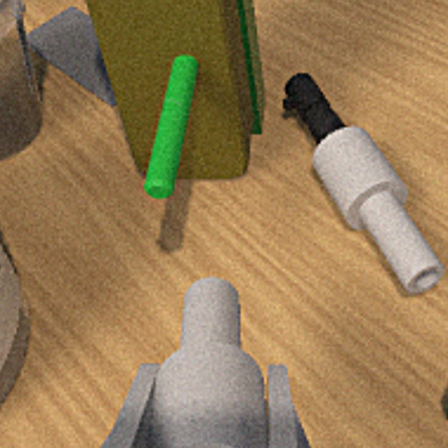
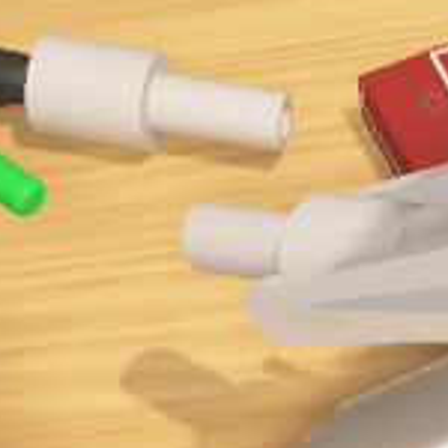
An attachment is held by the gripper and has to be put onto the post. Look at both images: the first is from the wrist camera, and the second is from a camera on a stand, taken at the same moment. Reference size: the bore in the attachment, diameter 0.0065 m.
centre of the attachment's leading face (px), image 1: (211, 300)
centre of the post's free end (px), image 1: (158, 192)
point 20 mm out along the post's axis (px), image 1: (138, 280)
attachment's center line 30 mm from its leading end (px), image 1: (208, 422)
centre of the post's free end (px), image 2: (34, 202)
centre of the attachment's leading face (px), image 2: (205, 236)
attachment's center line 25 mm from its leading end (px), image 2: (331, 254)
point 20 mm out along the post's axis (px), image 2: (135, 270)
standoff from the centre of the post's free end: 21 mm
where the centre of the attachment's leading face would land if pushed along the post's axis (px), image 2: (102, 168)
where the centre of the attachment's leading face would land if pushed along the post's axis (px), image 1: (224, 208)
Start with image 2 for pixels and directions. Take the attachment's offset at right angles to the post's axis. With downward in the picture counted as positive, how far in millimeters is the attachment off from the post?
-10 mm
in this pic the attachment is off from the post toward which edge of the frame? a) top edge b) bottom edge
a
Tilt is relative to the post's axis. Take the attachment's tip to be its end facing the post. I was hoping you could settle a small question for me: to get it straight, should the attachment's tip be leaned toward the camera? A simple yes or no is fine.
Yes
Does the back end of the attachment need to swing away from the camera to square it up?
Yes
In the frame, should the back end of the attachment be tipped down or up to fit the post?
down
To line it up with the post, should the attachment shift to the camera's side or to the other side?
the camera's side
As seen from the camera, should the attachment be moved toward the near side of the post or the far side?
near
